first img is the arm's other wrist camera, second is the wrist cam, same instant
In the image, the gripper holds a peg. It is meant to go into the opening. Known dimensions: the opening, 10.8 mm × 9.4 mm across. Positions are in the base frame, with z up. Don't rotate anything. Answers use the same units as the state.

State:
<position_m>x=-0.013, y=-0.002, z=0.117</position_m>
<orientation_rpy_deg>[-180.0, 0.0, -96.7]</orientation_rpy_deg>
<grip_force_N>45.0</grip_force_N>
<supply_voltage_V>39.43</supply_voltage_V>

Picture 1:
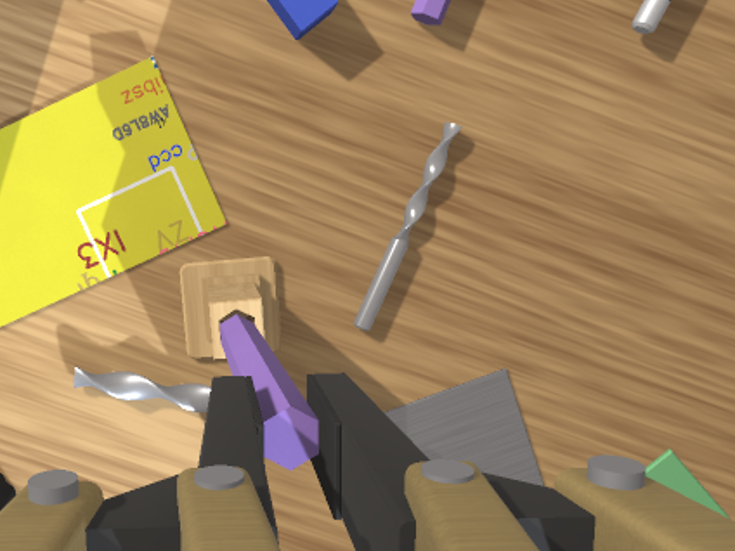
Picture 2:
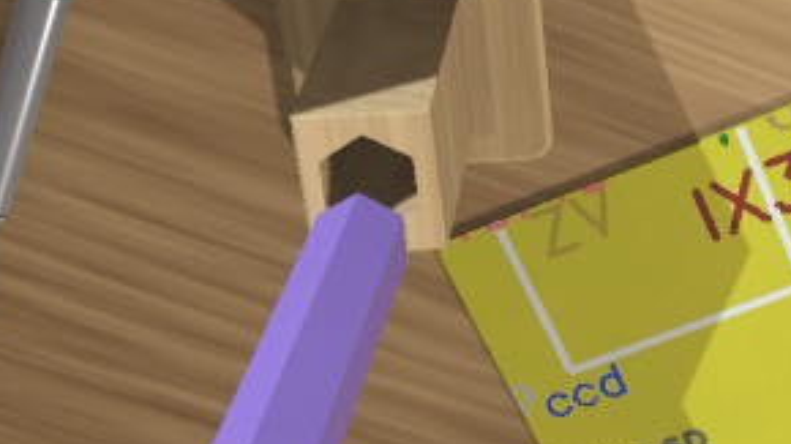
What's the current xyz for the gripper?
x=-0.013, y=-0.002, z=0.117
